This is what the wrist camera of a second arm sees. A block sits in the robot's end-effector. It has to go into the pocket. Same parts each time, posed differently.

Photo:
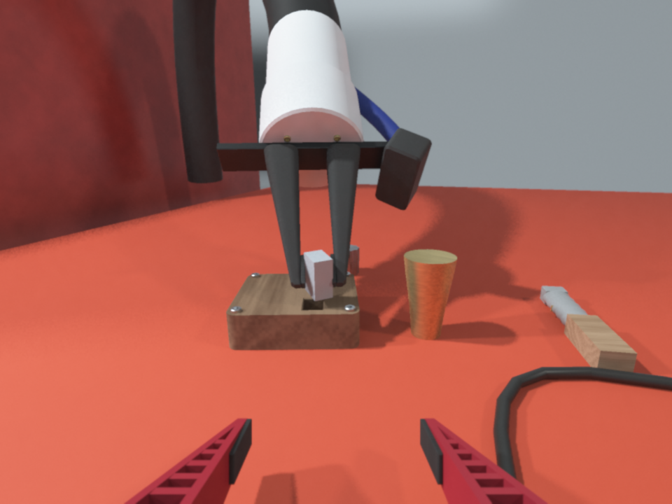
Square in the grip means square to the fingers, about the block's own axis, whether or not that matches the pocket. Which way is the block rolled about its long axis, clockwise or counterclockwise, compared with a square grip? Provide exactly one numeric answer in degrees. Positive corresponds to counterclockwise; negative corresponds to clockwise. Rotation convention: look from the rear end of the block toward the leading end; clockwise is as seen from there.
19.4
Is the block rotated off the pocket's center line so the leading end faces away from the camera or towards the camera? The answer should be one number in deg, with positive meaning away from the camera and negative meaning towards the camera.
5.4
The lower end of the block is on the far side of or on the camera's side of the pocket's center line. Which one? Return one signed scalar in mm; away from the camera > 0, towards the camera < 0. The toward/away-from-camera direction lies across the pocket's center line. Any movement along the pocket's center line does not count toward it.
2.2
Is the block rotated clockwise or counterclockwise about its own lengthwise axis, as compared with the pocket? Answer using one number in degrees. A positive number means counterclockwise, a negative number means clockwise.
23.4
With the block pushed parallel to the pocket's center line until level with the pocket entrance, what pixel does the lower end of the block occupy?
[318, 302]
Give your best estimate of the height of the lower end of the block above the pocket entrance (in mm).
5.5 mm

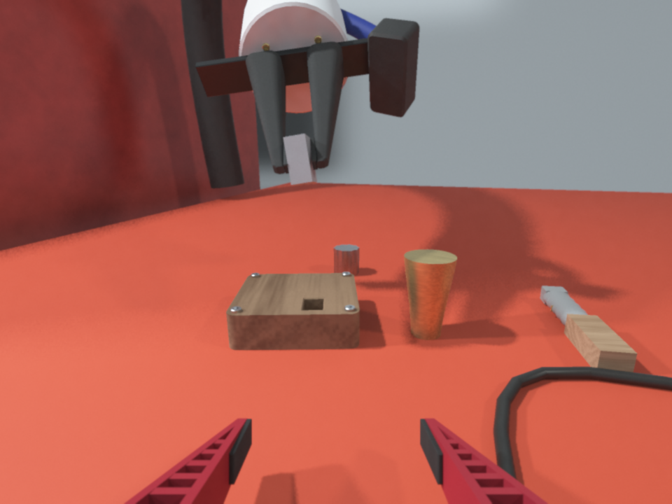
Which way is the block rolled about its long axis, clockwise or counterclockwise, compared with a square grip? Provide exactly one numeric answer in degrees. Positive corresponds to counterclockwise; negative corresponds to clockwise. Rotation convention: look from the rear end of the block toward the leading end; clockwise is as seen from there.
-5.6
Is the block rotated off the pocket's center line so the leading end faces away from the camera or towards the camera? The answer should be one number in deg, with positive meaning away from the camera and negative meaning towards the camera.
-8.7
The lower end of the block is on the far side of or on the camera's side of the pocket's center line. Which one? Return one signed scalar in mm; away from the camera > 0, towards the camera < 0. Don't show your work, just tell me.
-4.2
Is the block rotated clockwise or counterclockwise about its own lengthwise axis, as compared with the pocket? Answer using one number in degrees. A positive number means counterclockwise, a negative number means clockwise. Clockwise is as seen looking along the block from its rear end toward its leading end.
-6.0
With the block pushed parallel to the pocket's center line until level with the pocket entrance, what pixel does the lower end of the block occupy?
[308, 306]
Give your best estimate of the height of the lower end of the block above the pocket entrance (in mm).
70.7 mm

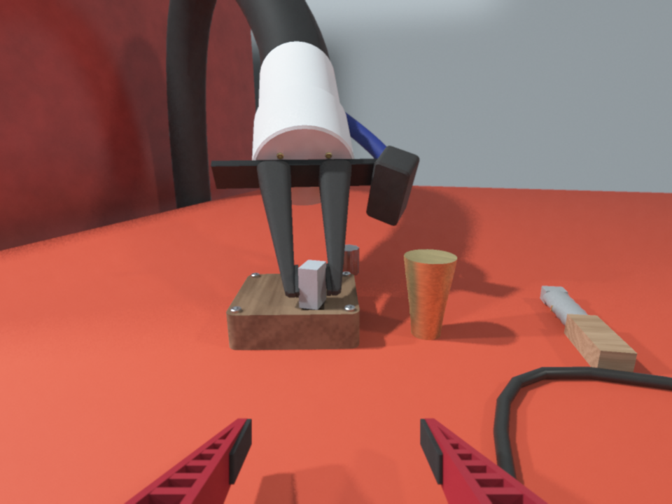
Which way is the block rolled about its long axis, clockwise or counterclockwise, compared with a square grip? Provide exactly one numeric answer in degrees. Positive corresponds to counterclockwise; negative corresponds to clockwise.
-22.6
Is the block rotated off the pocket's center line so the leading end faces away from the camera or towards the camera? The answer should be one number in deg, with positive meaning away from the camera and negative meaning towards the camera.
0.1
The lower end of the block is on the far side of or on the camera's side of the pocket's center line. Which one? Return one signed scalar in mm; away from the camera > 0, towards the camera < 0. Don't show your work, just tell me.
0.1
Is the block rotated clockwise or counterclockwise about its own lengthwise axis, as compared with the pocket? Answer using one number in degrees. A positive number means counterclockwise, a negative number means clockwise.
-16.6
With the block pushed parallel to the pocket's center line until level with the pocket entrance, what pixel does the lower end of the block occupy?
[313, 303]
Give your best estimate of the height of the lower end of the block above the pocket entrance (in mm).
0.2 mm

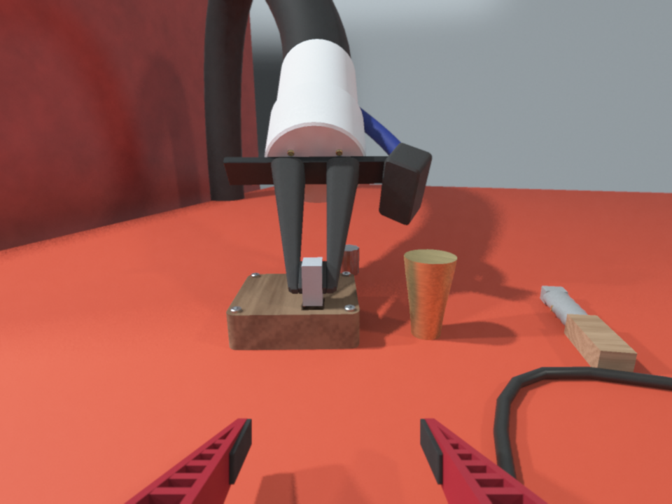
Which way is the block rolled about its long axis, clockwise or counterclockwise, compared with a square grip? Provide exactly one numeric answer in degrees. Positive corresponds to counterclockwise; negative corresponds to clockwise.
0.0
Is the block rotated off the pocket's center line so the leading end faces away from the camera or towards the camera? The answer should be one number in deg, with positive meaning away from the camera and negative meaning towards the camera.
0.0
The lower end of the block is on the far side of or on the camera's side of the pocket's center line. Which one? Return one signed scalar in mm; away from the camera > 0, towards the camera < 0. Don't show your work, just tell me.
0.0
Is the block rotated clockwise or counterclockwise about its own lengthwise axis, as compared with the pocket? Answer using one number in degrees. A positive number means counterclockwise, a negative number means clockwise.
0.0
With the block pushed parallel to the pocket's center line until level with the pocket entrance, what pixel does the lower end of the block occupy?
[313, 303]
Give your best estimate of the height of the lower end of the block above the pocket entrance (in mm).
2.1 mm

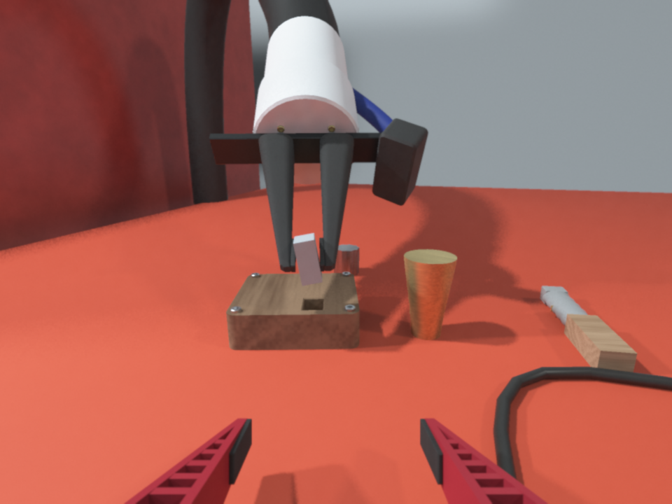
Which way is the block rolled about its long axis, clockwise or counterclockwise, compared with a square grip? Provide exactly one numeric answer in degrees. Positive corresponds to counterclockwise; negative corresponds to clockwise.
-0.1
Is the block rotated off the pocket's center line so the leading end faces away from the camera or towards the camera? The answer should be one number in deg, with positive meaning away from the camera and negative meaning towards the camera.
-0.9
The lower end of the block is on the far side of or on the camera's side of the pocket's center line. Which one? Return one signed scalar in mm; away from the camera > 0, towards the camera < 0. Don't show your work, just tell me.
-8.5
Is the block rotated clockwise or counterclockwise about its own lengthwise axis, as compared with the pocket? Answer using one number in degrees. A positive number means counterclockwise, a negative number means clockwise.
2.6
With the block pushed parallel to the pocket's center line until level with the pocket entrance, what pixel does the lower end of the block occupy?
[313, 309]
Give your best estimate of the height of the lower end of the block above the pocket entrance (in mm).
18.4 mm

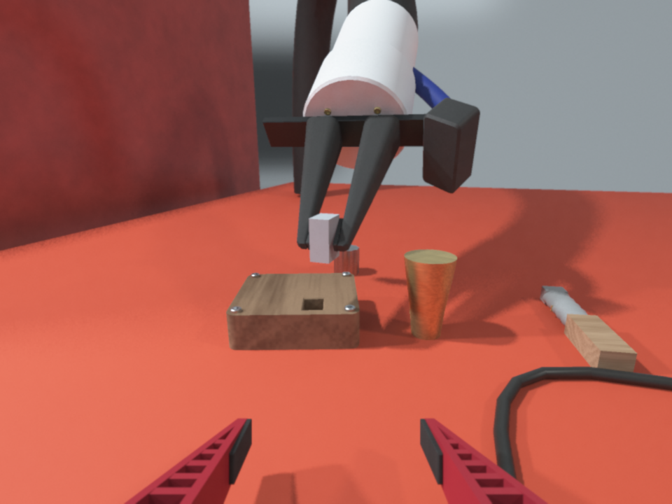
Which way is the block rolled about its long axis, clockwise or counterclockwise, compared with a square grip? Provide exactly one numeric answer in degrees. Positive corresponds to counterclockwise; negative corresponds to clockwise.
-6.2
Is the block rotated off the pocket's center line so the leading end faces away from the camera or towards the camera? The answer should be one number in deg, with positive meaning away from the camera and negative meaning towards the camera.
0.0
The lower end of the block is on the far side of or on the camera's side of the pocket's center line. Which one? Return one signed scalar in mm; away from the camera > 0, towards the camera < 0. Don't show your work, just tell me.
-5.0
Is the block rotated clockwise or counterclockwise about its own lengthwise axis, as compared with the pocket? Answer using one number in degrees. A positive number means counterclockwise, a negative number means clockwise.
-21.0
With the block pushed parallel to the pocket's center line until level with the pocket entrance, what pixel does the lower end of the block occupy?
[325, 306]
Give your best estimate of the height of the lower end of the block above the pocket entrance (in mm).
29.1 mm

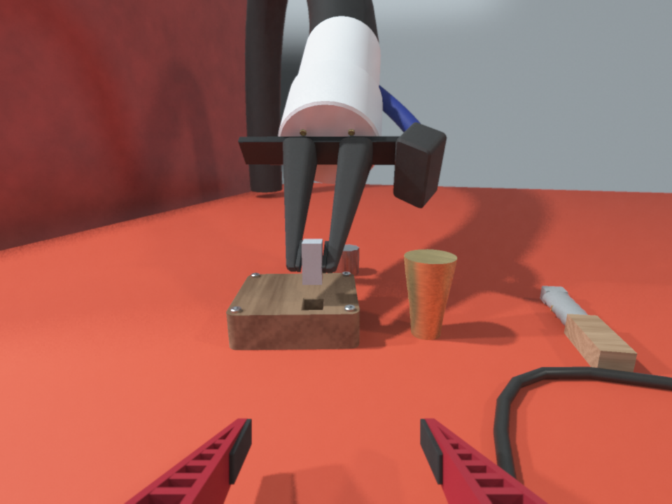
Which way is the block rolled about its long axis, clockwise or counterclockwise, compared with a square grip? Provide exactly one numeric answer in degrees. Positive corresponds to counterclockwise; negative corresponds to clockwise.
6.4
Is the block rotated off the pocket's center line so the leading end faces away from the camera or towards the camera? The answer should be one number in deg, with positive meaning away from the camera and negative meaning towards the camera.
-4.9
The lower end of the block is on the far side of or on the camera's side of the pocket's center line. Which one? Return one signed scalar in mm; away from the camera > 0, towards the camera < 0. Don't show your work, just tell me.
4.5
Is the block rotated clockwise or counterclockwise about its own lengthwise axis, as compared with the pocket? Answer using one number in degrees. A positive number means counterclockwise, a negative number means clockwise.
-0.7
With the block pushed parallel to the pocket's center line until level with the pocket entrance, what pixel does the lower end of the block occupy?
[313, 300]
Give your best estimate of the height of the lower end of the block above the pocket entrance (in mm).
12.6 mm

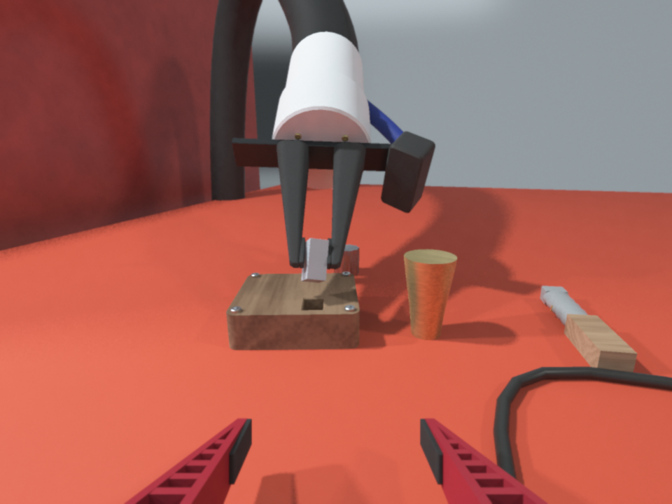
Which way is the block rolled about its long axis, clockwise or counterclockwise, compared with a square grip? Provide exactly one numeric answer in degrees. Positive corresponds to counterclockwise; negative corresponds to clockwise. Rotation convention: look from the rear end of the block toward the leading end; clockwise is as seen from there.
15.3
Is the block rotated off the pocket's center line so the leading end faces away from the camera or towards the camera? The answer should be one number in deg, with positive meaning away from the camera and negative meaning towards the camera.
-25.9
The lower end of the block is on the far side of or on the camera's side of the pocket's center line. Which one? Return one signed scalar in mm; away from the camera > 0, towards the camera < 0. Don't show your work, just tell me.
4.9
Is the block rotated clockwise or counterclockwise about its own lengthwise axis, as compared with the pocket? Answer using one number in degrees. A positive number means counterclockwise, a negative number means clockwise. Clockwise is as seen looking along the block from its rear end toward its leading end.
15.3
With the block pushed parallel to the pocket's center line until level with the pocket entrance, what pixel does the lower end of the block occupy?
[313, 300]
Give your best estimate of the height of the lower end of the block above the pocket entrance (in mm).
12.5 mm
